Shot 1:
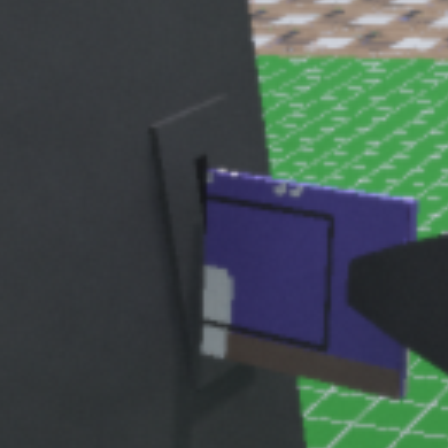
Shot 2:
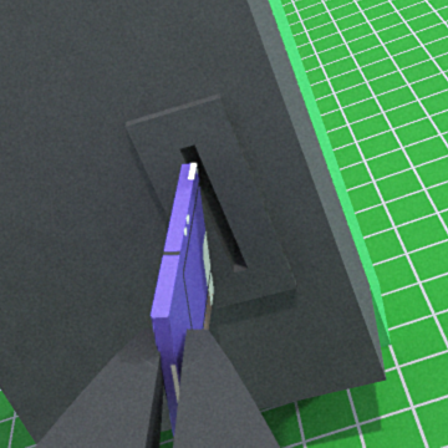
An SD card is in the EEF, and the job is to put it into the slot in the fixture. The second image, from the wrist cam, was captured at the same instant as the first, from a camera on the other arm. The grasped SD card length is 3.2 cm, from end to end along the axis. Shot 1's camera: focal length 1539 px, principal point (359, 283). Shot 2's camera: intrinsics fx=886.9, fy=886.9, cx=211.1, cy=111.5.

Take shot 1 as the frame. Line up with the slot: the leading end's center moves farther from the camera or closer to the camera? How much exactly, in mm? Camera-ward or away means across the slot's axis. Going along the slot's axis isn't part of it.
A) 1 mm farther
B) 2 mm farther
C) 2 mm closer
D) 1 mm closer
B
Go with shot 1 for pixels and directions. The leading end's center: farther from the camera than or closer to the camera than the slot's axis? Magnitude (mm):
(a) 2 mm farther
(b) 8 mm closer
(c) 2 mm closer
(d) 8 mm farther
c
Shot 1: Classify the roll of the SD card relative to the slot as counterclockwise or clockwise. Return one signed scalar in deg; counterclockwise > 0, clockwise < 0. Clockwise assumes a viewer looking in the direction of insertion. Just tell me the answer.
-14.0
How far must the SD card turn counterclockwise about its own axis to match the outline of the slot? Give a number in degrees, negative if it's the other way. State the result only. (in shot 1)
14.0
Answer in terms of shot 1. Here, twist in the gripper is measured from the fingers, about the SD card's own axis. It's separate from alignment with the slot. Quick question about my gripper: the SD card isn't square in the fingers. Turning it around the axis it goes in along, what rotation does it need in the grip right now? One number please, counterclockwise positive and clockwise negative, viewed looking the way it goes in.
-6.4°
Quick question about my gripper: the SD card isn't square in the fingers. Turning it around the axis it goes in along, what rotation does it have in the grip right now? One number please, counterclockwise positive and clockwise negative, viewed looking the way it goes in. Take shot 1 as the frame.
6.4°
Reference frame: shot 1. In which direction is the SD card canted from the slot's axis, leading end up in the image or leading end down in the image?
up
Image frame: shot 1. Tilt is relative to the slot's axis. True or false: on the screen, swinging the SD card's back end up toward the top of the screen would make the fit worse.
False
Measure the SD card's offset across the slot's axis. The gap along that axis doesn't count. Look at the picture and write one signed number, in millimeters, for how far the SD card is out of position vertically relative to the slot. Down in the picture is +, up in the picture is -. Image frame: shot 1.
+2 mm
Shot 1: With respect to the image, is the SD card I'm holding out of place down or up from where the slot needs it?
down
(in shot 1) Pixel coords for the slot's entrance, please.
(213, 244)
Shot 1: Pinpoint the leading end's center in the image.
(209, 262)
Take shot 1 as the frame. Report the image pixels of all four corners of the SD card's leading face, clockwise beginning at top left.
(206, 171), (217, 170), (211, 350), (201, 352)
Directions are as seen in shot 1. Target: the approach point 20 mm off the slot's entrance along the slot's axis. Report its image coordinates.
(336, 262)
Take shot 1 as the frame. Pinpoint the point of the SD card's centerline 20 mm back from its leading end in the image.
(329, 285)
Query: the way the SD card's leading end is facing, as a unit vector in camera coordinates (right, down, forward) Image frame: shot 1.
[-0.80, -0.15, 0.59]
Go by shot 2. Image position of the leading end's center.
(198, 228)
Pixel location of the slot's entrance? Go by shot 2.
(215, 211)
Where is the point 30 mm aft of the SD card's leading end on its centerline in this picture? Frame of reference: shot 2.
(174, 377)
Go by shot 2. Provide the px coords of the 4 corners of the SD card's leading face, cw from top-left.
(182, 163), (196, 162), (213, 288), (200, 289)
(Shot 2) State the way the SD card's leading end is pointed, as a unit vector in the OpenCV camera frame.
[0.09, -0.50, 0.86]
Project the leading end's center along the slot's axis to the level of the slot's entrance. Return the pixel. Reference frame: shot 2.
(199, 222)
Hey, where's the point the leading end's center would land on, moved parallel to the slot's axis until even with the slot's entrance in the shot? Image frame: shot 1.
(199, 260)
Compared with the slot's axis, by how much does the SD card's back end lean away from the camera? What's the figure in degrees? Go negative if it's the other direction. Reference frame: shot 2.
1.4
